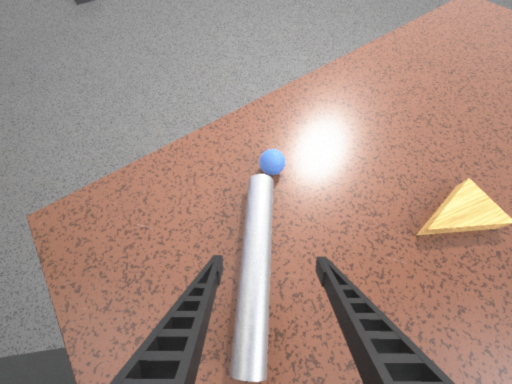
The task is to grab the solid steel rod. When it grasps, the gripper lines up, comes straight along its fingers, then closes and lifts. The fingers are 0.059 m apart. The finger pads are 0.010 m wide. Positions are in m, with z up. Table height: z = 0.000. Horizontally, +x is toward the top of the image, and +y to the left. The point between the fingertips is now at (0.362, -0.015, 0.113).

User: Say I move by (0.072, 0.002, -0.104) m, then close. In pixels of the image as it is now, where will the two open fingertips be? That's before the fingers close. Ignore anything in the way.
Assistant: (236, 219) and (285, 219)

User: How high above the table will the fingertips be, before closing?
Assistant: 0.009 m

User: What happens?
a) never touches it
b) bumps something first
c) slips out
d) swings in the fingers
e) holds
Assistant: d

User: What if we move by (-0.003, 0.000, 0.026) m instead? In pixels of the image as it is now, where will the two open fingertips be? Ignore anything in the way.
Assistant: (217, 258) and (328, 259)

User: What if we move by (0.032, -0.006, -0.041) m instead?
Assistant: (238, 235) and (306, 235)

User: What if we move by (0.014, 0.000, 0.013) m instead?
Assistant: (222, 233) and (317, 235)

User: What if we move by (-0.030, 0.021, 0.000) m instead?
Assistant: (181, 315) and (285, 317)
